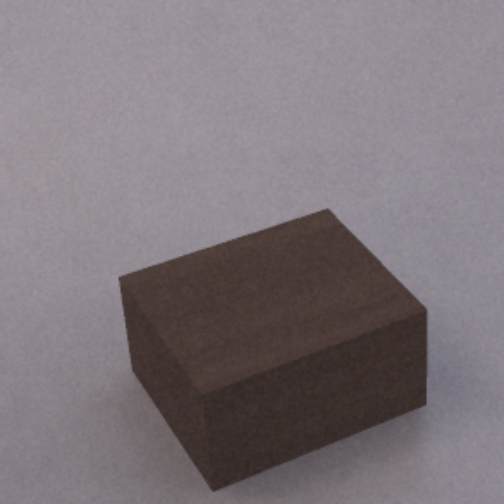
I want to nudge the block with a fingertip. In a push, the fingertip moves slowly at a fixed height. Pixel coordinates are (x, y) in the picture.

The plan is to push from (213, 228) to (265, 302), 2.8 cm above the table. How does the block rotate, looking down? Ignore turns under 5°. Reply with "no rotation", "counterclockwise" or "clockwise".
no rotation
